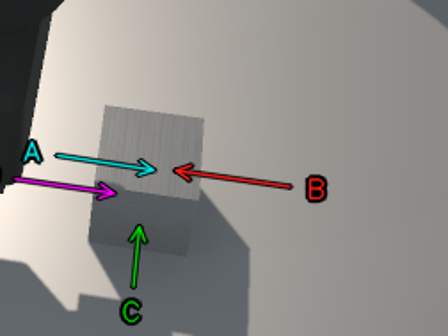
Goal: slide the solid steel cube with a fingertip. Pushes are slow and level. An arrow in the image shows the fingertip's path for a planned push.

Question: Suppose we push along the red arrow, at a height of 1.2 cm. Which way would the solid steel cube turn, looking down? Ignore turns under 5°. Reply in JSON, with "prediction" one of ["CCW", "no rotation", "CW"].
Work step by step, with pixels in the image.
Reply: The push goes from [290, 186] to [176, 170].
In the image, it goes mostly left.
The center of mass is at [145, 180]. Projected to the push's height, it's at [143, 194].
The push's line passes above the center of mass.
Pushing left, above the center of mass, turns it counterclockwise.
Answer: {"prediction": "CCW"}
